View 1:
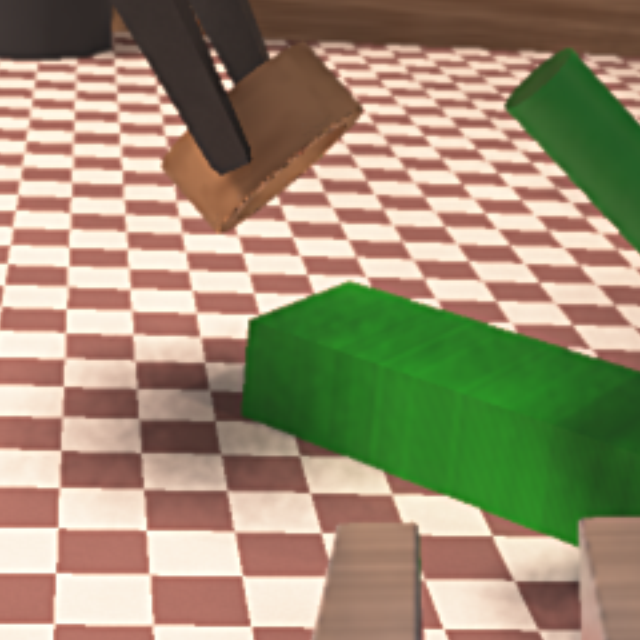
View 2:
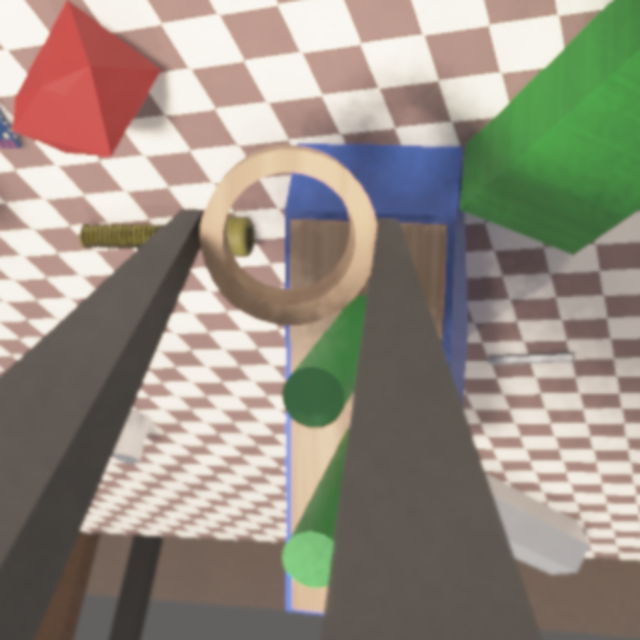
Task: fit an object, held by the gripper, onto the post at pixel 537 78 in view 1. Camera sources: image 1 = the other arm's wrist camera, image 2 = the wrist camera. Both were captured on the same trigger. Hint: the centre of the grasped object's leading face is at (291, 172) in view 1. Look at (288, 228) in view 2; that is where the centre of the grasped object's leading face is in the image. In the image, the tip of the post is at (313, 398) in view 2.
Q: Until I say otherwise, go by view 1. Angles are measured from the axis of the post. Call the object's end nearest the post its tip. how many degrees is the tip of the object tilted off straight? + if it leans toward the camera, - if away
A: +14°
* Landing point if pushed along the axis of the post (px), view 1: (354, 238)
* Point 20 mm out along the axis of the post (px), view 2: (287, 435)
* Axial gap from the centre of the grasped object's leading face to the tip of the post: 13.3 mm
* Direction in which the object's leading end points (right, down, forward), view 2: [-0.05, -0.25, 0.97]
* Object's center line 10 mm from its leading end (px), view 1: (246, 120)
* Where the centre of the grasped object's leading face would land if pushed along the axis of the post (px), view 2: (306, 217)
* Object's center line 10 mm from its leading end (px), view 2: (289, 237)

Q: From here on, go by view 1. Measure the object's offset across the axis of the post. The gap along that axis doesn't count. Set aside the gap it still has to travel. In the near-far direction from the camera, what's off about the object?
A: It's too far from the camera.

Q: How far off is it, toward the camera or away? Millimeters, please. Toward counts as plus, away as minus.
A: -4.1 mm
